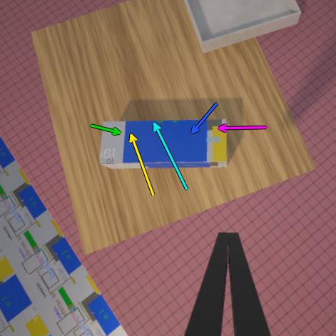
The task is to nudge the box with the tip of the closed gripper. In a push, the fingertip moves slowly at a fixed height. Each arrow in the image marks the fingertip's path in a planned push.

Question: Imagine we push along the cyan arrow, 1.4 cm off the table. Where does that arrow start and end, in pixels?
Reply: From [186, 188] to [154, 124]

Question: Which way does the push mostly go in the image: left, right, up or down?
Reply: up

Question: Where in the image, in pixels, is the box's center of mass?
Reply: [166, 144]

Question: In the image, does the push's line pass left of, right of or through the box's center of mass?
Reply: Through it

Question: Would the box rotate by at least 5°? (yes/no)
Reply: no
